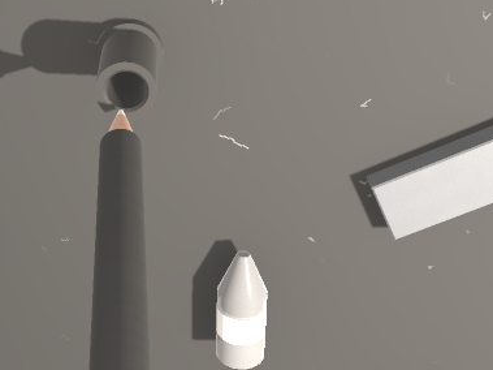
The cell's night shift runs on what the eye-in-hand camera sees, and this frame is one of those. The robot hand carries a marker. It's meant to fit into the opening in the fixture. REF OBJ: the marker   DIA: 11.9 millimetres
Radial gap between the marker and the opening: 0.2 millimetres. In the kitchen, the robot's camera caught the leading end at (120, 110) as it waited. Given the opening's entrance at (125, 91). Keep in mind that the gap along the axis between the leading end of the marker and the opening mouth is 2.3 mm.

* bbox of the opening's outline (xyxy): [105, 72, 146, 109]
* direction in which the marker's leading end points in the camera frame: [0.00, -0.49, 0.87]
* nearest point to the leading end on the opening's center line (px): (125, 94)
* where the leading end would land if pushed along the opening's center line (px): (121, 107)
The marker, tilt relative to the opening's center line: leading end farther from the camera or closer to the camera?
closer
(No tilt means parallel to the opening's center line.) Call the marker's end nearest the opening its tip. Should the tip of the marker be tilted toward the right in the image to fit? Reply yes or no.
yes
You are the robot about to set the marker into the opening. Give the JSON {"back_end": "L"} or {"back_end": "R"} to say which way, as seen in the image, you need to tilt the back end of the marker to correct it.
{"back_end": "L"}
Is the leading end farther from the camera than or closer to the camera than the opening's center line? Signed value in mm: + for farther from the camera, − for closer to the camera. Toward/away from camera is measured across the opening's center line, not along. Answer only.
5.7
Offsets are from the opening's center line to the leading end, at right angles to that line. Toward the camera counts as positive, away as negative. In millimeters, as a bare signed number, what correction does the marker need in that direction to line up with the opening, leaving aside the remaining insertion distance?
5.7
